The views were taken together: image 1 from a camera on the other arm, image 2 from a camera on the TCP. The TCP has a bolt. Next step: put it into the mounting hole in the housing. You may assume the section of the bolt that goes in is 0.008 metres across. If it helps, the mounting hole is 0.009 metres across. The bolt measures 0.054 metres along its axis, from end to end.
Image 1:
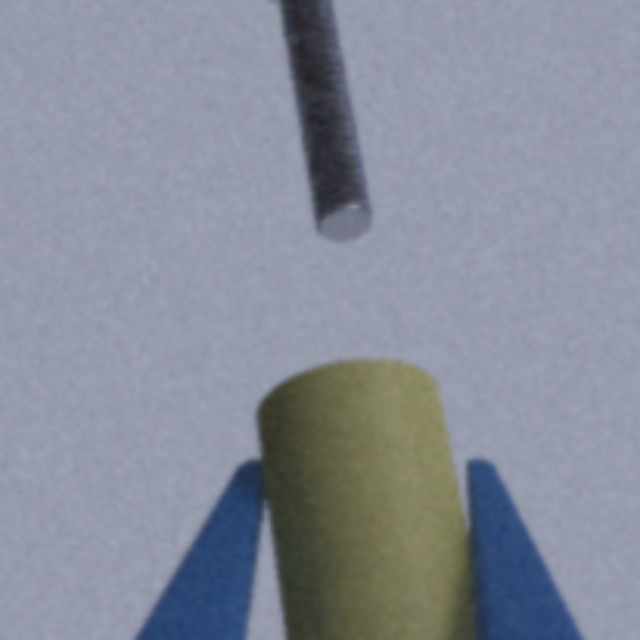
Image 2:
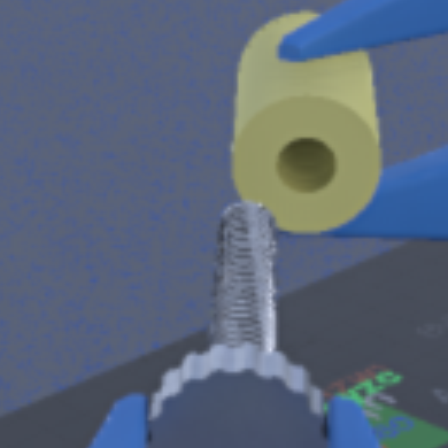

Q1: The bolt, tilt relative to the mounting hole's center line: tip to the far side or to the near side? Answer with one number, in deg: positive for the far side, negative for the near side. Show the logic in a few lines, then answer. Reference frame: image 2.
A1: If it were straight, the bolt would be seen about 25° from end-on
It's seen about 25° from end-on
Its rear end leans 25 - 25 = 0°
=> 0

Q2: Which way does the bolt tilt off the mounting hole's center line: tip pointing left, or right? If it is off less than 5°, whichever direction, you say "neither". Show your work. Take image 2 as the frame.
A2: Tip at [248, 227]
50 mm back along its center line: [238, 428]
If it were straight, that would be at [238, 428]
The difference has a component of 0.0 px right
At about 9.39 px/mm, that's 0.0 / 9.39 = 0.0 mm
Its rear end leans asin(0.0 / 50) = 0° that way
=> neither

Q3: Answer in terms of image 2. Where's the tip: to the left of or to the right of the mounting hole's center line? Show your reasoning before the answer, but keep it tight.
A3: Tip at [248, 227], mounting hole at [306, 165]
Gap along the axis ≈ 31.9 mm
Pushed straight in, it lands at [252, 135]
Its miss has a component of 54.2 px left
Scale that way ≈ 6.8 px/mm
Offset = 54.2 / 6.8 = 8.0 mm
=> left

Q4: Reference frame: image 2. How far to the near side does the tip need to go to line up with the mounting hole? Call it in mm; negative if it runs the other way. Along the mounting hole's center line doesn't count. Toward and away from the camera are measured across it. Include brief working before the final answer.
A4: Image 2: tip at [248, 227], mounting hole at [306, 165]
Image 1: tip at [345, 226], mounting hole at [348, 407]
Let g be the gap along the axis, d the offset away from image 2's camera, and s the offset to the right in image 2
s ≈ -8.0 mm
In image 2 it looks 8.0 mm out along the axis: 0.39 g + 0.92 d + 0.03 s = 8.0
In image 1 it looks 23.8 mm out along the axis: 0.87 g + 0.07 d + 0.48 s = 23.8
Solving: g = 32.1 mm, d = -4.7 mm
=> -4.7
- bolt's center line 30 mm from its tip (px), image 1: [314, 54]
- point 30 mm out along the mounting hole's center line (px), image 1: [314, 204]
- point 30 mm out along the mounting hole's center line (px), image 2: [308, 254]
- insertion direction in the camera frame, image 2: [0.02, -0.47, 0.88]
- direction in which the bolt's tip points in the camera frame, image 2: [0.02, -0.47, 0.88]
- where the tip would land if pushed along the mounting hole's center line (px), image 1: [382, 436]

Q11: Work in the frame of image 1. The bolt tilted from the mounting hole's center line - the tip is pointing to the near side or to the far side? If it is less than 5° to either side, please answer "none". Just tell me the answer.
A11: none
